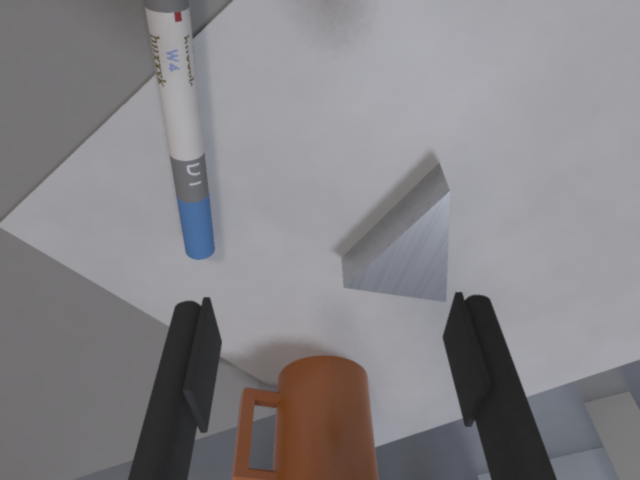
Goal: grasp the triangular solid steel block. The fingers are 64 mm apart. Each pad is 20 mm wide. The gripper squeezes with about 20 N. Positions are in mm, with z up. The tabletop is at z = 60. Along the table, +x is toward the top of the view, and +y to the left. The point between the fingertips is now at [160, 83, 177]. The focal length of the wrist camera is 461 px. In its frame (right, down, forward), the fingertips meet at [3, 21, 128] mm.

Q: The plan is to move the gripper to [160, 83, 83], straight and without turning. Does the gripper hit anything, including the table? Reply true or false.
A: false

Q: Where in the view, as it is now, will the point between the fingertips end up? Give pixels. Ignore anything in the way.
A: [324, 139]

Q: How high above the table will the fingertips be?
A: 23 mm

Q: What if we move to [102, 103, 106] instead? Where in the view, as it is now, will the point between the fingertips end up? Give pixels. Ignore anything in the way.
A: [281, 273]

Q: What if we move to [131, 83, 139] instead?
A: [327, 283]

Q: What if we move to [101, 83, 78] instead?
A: [323, 234]

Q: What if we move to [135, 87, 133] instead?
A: [315, 264]
